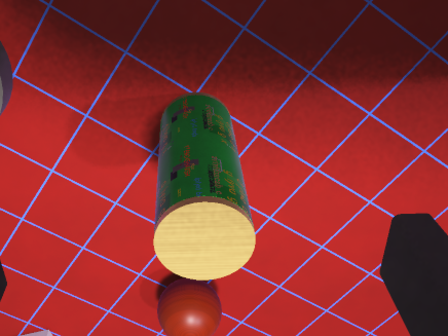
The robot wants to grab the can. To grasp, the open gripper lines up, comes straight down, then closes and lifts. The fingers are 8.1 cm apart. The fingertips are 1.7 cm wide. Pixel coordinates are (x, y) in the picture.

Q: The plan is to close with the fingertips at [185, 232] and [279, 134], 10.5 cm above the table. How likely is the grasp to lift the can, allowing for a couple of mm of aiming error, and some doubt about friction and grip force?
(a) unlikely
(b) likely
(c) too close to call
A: a
